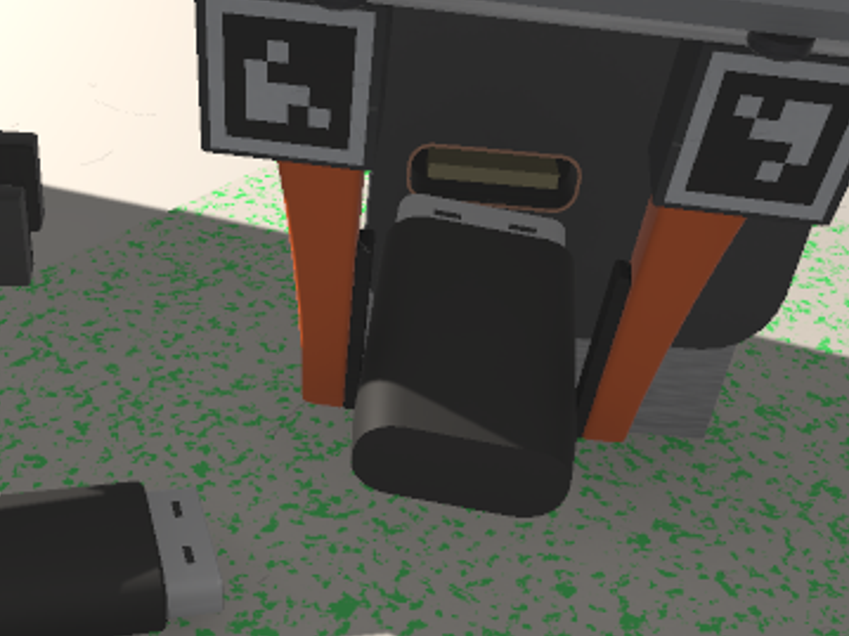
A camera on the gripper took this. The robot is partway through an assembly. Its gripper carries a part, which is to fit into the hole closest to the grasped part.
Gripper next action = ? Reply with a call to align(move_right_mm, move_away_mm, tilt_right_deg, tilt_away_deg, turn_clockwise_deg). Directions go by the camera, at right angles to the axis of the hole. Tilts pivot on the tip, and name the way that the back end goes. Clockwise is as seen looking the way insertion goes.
align(2.5, -2.9, 6, -10, -4)
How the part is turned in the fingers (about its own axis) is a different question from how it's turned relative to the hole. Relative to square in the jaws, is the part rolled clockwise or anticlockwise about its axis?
Clockwise
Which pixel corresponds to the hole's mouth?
(493,178)
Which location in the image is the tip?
(480,226)
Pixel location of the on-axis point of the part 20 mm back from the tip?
(472,319)
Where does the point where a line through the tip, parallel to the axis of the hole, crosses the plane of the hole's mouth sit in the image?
(478,200)
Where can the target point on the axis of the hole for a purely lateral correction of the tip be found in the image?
(496,204)
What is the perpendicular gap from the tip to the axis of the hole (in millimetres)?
3.8
